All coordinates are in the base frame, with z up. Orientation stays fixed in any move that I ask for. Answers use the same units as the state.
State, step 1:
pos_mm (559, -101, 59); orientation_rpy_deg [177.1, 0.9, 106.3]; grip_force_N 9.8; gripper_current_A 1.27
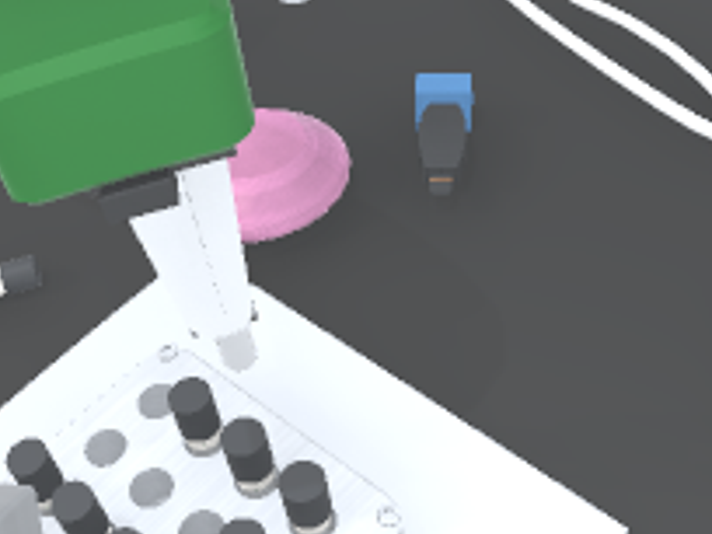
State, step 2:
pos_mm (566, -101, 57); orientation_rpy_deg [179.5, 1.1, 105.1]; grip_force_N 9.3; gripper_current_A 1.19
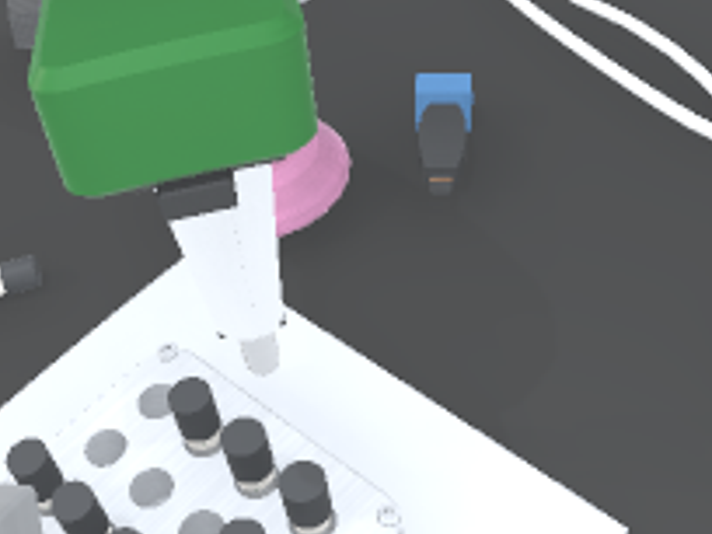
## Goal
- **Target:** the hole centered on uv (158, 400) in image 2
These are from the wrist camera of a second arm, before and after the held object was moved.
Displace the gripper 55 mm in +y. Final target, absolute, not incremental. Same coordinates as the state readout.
(566, -46, 57)
